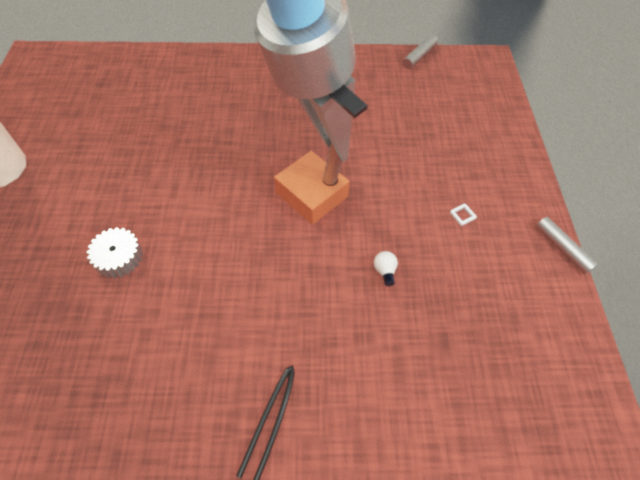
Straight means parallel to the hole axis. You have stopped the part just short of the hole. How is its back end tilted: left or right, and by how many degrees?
Right, 6°

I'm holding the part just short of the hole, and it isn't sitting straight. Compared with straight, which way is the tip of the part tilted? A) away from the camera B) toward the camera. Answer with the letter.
A

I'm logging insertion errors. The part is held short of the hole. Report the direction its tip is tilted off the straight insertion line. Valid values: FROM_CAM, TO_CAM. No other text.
FROM_CAM

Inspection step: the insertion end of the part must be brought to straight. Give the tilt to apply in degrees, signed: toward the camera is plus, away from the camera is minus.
7°
